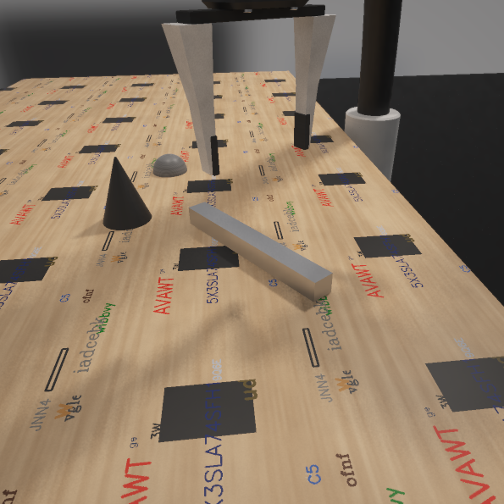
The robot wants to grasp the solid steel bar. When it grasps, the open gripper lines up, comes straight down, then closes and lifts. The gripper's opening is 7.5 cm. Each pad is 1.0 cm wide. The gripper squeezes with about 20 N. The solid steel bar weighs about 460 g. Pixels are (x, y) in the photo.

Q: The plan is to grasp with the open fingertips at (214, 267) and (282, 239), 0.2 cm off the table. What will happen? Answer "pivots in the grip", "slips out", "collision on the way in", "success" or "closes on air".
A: success
